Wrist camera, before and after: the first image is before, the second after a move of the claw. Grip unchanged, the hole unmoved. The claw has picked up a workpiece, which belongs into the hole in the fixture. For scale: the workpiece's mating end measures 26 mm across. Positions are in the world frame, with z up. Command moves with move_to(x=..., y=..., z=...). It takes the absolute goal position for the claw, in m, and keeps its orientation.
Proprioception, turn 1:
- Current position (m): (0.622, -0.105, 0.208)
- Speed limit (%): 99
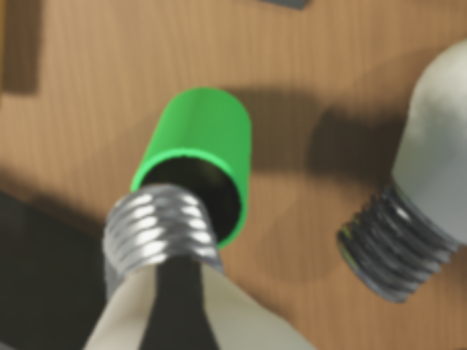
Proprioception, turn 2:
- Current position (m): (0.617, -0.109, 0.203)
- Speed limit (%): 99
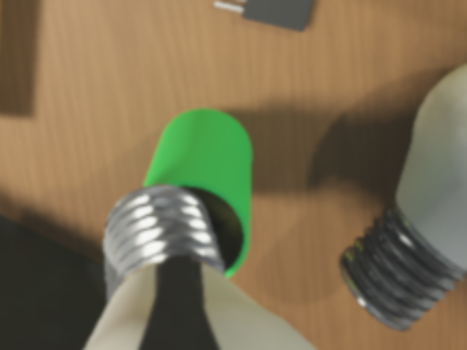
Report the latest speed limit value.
99%
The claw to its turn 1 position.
move_to(x=0.622, y=-0.105, z=0.208)
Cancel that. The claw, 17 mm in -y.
move_to(x=0.617, y=-0.126, z=0.203)
